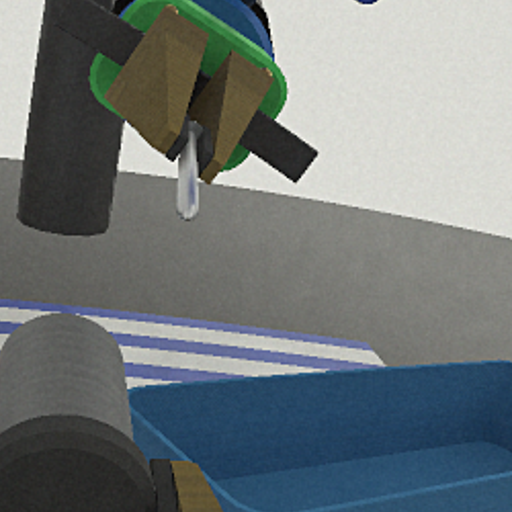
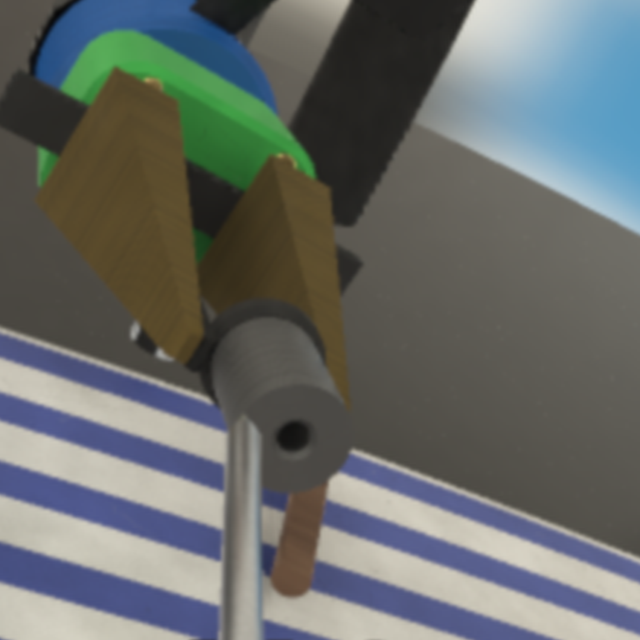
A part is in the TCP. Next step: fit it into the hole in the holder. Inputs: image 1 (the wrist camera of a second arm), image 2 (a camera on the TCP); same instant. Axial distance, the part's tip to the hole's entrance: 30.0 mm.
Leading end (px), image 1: (187, 219)
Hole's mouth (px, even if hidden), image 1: (60, 370)
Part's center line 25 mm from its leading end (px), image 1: (187, 181)
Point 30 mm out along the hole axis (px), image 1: (59, 274)
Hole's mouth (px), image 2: (294, 439)
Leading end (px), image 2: (243, 416)
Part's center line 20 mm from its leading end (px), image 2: (242, 508)
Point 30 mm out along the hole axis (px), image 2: (342, 555)
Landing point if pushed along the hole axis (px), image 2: (208, 316)
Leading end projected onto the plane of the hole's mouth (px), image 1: (217, 304)
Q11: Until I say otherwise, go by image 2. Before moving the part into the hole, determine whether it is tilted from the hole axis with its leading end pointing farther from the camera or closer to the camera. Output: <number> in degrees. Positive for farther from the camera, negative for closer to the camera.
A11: 3
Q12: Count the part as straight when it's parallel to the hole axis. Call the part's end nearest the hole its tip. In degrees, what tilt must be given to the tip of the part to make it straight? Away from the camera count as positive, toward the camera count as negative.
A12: -3°
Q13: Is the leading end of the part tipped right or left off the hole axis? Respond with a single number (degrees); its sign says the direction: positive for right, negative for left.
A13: 8
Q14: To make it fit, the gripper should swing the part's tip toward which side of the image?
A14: Left
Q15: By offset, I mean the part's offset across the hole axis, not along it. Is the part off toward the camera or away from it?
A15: toward
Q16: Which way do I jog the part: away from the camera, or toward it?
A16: away
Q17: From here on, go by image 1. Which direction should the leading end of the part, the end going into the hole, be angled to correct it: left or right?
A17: right
